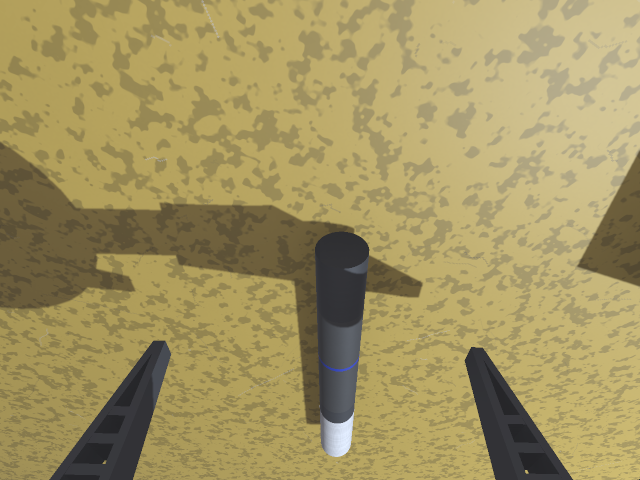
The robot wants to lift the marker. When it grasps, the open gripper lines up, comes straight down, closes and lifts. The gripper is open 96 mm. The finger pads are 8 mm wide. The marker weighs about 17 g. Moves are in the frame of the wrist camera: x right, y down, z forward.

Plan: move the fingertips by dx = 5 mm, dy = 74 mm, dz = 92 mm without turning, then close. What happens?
The fingers miss it, and close on air.

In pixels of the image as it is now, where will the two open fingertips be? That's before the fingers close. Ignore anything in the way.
[241, 434] and [413, 438]

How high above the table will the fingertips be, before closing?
3 mm
